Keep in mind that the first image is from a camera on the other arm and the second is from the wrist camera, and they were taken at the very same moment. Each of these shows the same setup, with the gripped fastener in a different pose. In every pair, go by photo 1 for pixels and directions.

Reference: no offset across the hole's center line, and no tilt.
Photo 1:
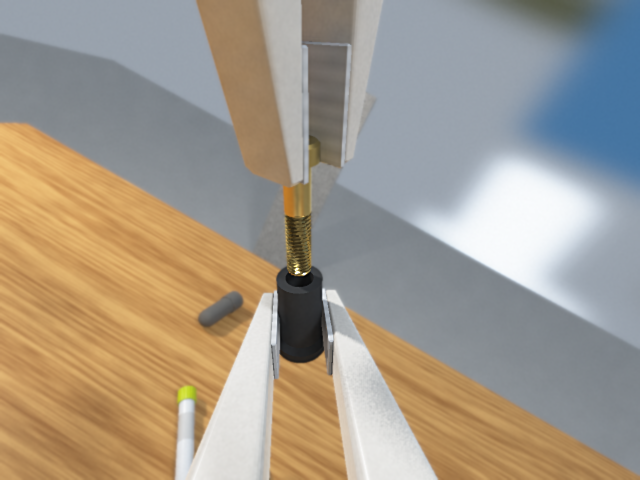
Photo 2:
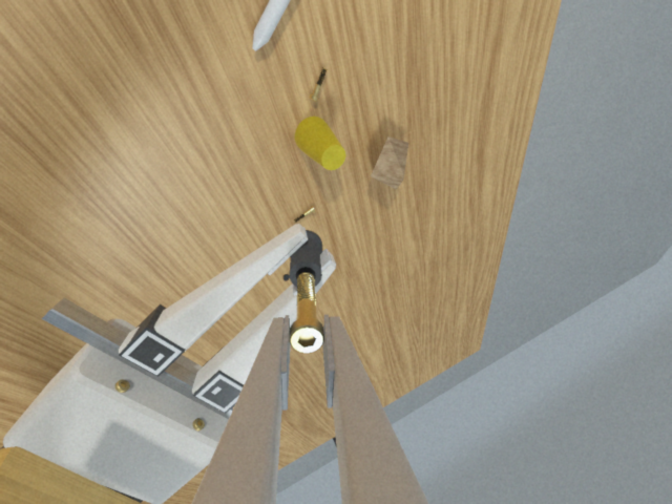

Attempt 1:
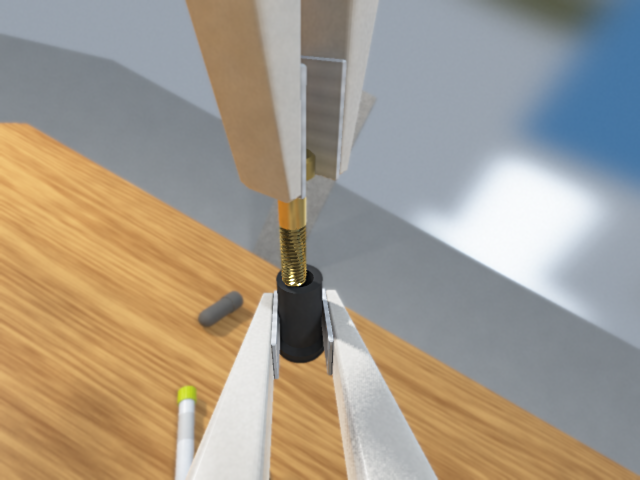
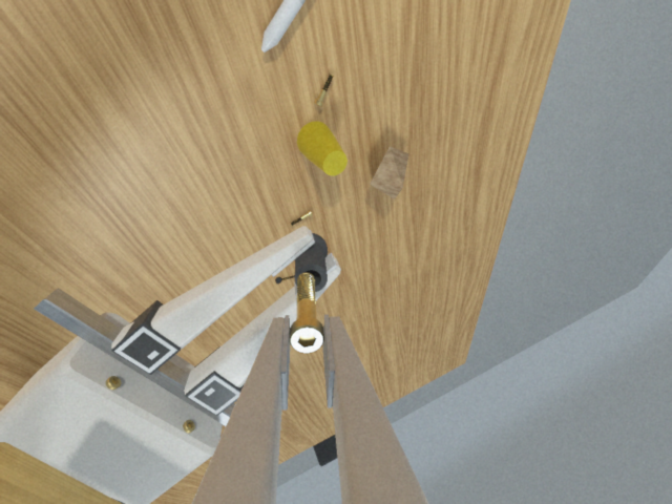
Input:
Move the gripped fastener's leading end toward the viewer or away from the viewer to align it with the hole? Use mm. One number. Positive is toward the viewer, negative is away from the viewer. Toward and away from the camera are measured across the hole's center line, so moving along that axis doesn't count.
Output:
-1.3

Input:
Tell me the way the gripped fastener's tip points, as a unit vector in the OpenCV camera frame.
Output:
[-0.03, 0.82, 0.58]

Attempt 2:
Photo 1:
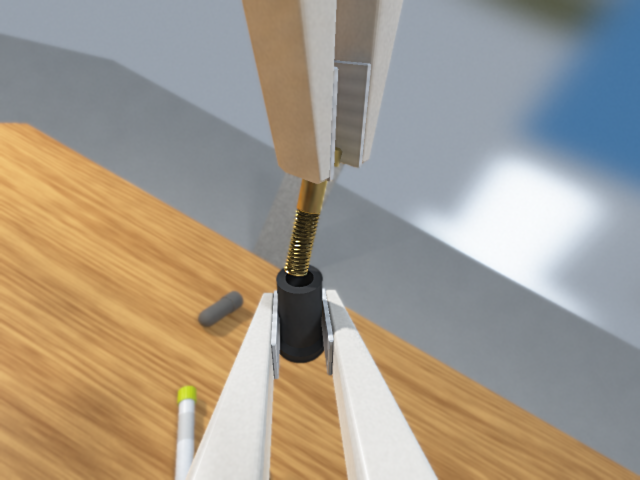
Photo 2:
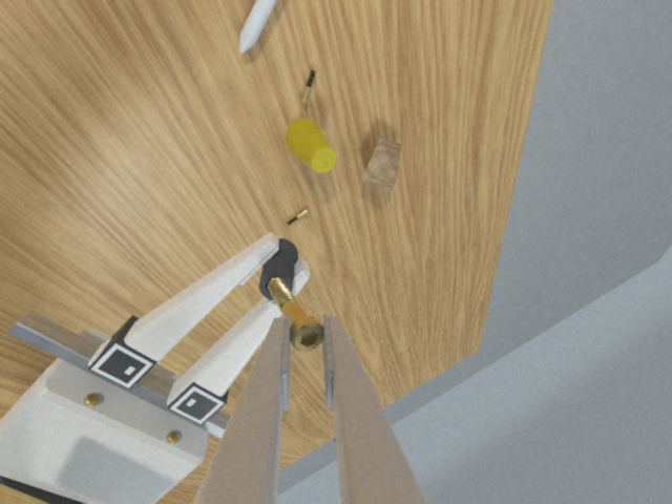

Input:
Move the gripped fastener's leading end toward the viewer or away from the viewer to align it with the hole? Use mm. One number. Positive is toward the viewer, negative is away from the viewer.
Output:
+1.0

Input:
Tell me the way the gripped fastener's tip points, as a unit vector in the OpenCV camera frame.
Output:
[-0.22, 0.93, 0.29]
